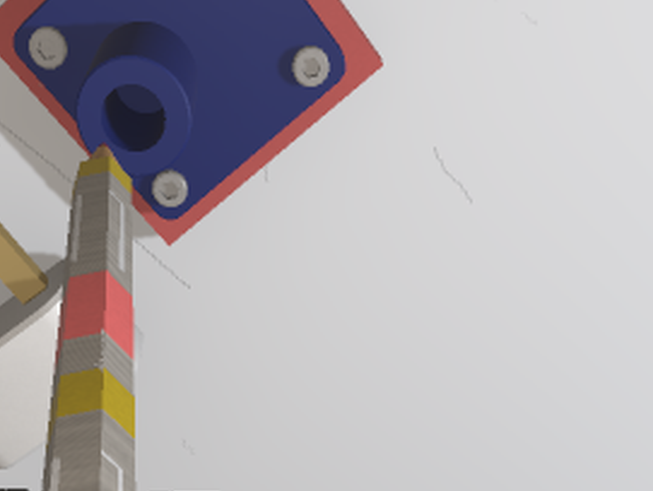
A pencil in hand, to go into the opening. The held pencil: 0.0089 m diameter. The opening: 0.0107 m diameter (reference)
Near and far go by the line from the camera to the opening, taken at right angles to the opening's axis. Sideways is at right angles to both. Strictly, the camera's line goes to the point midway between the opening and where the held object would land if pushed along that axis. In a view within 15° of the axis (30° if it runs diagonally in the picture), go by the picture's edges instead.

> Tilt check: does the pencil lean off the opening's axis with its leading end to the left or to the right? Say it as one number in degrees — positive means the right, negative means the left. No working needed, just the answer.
-5
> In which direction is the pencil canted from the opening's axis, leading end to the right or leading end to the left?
left
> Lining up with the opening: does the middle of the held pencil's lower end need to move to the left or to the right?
right
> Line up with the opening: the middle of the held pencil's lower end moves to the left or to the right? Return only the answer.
right
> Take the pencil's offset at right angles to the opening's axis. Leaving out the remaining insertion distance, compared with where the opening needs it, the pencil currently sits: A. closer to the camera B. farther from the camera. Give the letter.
B
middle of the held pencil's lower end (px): (103, 145)
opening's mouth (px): (133, 118)
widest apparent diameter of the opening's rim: 69 px
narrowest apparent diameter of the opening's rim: 63 px
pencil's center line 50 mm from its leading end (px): (98, 261)
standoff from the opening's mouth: 6.8 mm
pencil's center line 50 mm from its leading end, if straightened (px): (61, 261)
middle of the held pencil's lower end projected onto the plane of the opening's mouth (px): (108, 133)
